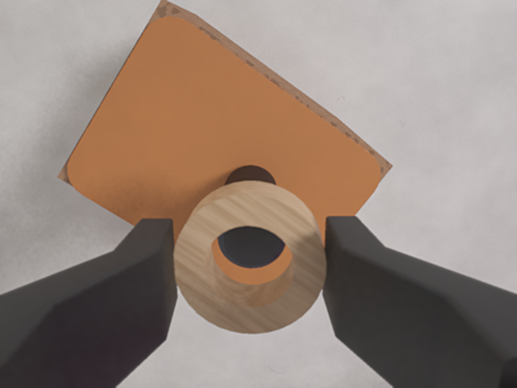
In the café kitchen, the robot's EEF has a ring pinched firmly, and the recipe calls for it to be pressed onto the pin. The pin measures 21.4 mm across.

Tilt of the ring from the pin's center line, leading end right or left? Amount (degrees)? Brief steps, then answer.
Leading end at (252, 247)
10 mm back along its center line: (249, 264)
If it were straight, that would be at (252, 265)
The difference has a component of 3.2 px left
At about 4.03 px/mm, that's 3.2 / 4.03 = 0.8 mm
Its tail end leans asin(0.8 / 10) = 5° that way, so its leading end points right
Final answer: 5° right
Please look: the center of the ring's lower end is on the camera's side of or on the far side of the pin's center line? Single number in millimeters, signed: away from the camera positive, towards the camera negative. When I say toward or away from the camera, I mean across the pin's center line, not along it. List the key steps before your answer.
Leading end at (252, 247), pin at (252, 240)
Gap along the axis ≈ 14.8 mm
Pushed straight on, it lands at (251, 226)
Its miss has a component of 14.0 px towards the camera
Scale that way ≈ 3.05 px/mm
Offset = 14.0 / 3.05 = 4.6 mm
Final answer: -4.6
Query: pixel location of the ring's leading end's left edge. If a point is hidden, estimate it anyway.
(183, 248)
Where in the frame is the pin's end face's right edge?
(280, 239)
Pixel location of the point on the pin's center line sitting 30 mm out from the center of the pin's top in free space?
(254, 292)
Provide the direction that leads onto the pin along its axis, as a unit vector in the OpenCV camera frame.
[-0.03, -0.32, 0.95]
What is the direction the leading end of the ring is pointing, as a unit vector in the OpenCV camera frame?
[0.05, -0.29, 0.96]
